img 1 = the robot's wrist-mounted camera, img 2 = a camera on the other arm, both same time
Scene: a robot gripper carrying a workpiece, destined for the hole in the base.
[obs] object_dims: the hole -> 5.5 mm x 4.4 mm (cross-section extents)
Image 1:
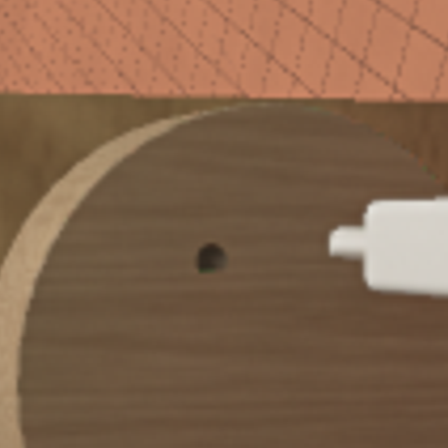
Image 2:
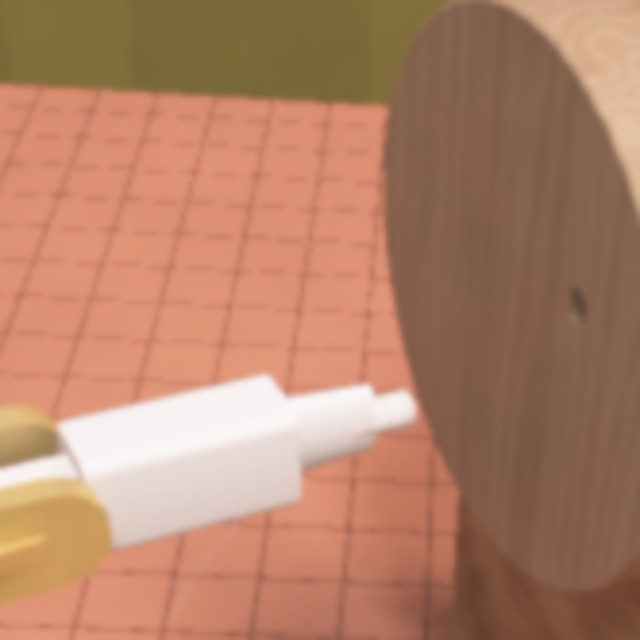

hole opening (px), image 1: (211, 261)
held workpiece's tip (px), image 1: (343, 244)
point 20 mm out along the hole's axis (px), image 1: (271, 264)
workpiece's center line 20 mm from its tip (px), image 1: (426, 246)
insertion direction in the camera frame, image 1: [-0.24, 0.00, 0.97]
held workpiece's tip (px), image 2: (407, 408)
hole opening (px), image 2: (576, 307)
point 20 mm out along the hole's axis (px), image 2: (445, 337)
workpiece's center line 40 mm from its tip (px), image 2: (114, 481)
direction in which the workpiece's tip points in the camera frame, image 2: [0.88, -0.29, 0.38]
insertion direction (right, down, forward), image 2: [0.88, -0.29, 0.38]
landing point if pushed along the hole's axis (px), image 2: (581, 365)
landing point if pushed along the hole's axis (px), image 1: (256, 242)
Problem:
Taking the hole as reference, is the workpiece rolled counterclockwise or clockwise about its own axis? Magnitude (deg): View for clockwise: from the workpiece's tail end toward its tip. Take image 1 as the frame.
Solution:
Can't tell exactly from this view: probably between 8.0° clockwise and 24.0° counterclockwise. A closer look or another angle would help.
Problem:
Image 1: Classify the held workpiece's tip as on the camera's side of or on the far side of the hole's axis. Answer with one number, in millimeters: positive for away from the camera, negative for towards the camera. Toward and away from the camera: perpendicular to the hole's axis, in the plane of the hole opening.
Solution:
7.5
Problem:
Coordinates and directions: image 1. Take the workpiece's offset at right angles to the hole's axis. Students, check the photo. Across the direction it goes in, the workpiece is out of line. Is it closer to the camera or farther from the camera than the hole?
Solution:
Farther
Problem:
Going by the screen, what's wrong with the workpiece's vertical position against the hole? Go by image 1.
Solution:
It's high
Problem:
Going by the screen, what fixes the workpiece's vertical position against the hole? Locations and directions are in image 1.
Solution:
Bring it lower
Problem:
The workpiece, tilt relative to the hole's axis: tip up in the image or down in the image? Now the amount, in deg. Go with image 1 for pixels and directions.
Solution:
0.0°
